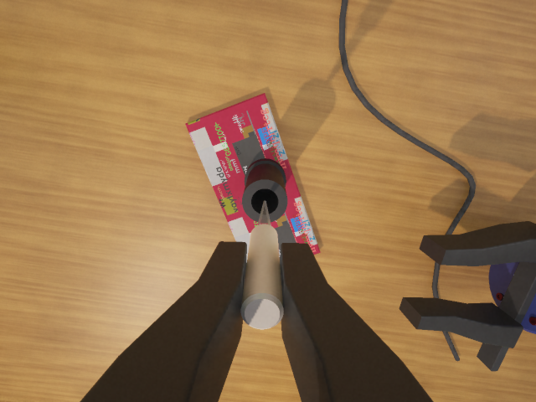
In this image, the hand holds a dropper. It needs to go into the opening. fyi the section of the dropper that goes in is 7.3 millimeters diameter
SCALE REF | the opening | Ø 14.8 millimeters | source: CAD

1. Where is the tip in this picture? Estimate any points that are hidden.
(264, 201)

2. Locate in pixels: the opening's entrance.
(264, 201)

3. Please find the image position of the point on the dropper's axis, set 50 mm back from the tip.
(263, 240)

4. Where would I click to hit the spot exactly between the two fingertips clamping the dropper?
(263, 267)

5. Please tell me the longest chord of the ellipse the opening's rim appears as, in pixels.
27 px

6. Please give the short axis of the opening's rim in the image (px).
26 px

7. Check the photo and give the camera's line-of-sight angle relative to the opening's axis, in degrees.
17°

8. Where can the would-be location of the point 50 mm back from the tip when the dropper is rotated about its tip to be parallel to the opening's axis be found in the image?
(263, 240)

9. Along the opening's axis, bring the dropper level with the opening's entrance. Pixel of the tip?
(264, 201)

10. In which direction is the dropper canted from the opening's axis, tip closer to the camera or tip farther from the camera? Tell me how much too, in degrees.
0°
